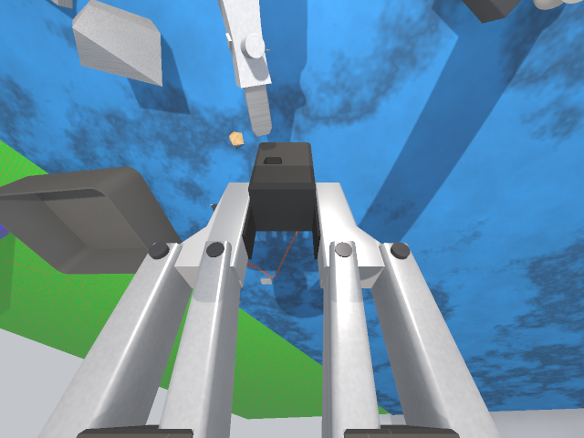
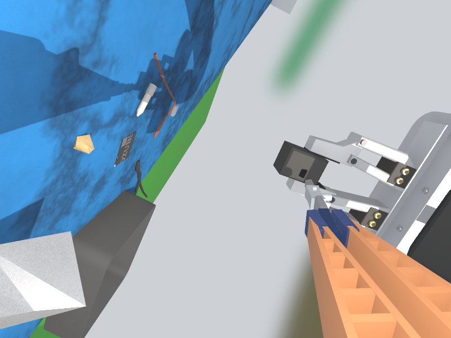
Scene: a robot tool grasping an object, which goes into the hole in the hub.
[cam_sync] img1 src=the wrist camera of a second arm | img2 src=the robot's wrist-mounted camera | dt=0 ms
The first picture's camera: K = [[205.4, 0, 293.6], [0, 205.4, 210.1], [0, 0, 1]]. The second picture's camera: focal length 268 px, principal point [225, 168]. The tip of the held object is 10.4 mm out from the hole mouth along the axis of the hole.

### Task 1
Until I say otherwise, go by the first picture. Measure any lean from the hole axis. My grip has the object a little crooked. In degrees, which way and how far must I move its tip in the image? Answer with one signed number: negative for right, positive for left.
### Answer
4°
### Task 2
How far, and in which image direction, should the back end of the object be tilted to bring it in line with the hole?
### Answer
4° to the right
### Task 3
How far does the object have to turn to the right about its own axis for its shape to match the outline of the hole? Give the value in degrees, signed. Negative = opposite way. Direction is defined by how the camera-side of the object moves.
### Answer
-22
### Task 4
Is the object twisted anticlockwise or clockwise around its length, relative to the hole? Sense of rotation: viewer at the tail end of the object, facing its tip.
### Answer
Anticlockwise
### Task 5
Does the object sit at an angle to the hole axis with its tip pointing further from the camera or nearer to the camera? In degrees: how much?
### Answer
8° nearer
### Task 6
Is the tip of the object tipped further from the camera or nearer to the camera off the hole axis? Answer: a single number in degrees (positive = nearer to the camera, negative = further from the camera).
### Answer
8
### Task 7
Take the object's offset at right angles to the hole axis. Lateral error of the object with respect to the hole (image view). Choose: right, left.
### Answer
Left
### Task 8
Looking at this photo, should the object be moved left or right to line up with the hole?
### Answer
It should be moved right.
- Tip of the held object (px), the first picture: [262, 133]
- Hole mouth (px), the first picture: [273, 160]
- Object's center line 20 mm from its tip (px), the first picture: [248, 56]
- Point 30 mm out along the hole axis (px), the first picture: [264, 57]
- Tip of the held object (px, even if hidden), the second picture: [307, 182]
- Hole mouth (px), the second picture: [302, 173]
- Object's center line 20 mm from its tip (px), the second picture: [313, 195]
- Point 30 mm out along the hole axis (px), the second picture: [318, 190]
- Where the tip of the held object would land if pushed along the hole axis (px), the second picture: [302, 176]
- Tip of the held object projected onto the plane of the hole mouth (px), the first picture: [265, 162]
